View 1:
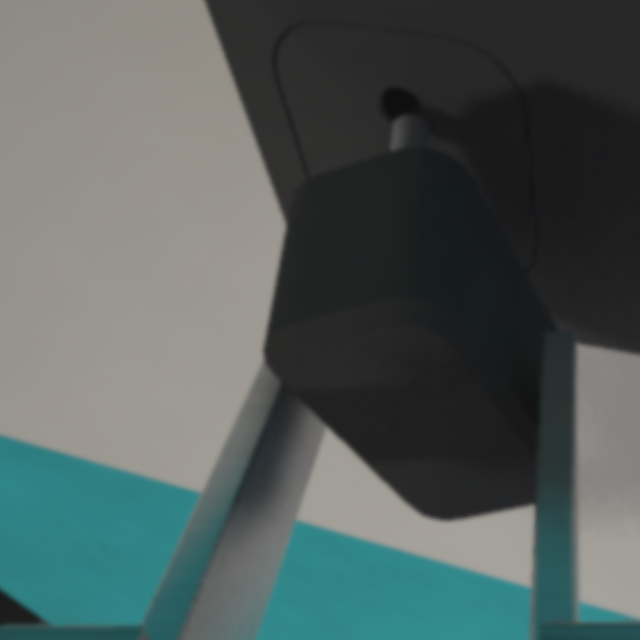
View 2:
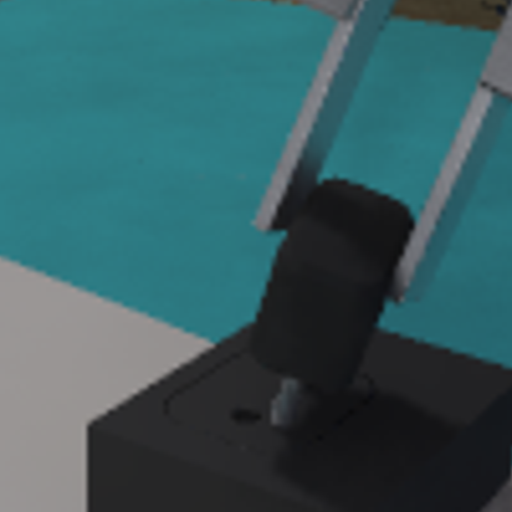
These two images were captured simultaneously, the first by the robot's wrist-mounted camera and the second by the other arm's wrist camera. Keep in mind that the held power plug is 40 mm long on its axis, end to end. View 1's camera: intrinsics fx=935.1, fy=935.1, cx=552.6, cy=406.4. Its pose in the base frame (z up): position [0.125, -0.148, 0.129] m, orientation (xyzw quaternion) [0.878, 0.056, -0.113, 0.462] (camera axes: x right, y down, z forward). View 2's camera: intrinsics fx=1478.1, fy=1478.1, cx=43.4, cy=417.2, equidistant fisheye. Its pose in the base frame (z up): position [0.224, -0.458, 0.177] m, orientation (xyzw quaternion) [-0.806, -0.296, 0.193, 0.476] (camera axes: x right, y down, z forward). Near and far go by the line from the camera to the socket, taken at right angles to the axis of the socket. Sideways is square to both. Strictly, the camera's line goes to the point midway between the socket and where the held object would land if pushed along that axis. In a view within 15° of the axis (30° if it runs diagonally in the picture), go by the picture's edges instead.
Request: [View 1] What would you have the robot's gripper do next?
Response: Tilt the held power plug's tail end 14 degrees to the left and 7 degrees away from the viewer, pivoting on its leading end. Turn it 18 degrees clockwise, as seen from its tail end. Move the held power plug 4.4 mm to the left and 2.1 mm away from the viewer. Then guide it straight in.

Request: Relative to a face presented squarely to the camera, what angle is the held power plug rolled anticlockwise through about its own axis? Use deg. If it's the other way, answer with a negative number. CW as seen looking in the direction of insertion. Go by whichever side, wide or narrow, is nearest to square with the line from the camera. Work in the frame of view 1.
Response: 28

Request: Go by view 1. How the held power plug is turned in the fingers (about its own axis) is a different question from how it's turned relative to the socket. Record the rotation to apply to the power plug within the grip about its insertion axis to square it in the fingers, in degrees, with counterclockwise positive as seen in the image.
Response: -18°

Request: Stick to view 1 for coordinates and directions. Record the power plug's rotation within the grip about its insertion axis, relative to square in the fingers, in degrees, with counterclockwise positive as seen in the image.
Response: +18°
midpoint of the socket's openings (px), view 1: (412, 167)
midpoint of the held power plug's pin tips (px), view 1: (443, 181)
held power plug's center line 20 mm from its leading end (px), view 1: (437, 296)
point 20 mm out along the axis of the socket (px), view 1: (358, 275)
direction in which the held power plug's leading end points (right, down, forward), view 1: [-0.03, -0.82, 0.57]
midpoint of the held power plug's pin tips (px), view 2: (292, 396)
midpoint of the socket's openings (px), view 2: (271, 397)
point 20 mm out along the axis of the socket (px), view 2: (275, 306)
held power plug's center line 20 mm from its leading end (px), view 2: (321, 316)
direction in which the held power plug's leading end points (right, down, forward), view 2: [-0.18, 0.77, 0.62]
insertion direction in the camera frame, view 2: [0.03, 0.88, 0.47]
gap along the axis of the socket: 1.6 mm
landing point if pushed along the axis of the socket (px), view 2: (291, 403)
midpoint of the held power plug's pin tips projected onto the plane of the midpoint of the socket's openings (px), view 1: (447, 173)
